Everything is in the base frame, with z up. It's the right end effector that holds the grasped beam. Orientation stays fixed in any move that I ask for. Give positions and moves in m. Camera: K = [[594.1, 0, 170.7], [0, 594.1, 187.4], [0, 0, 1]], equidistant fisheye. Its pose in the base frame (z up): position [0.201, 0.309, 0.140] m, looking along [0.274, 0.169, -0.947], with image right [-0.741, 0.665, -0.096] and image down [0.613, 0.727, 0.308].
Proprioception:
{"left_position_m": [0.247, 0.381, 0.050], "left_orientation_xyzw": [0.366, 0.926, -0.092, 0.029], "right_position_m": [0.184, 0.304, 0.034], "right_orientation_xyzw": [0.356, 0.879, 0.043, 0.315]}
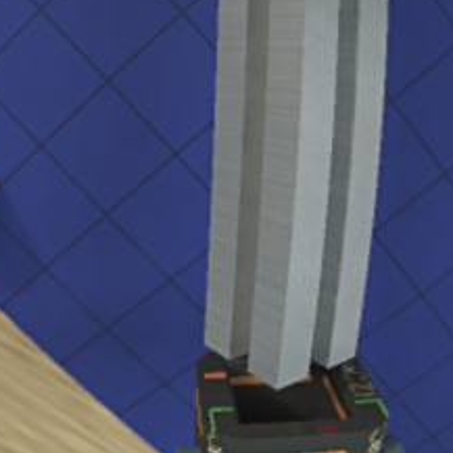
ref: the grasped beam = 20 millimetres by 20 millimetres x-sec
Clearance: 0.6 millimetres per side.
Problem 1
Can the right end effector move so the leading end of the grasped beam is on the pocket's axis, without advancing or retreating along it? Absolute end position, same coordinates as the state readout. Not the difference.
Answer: [0.182, 0.306, 0.034]
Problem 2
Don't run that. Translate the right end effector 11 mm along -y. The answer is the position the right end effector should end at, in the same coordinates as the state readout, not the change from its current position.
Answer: [0.184, 0.293, 0.034]
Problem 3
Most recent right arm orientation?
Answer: [0.356, 0.879, 0.043, 0.315]
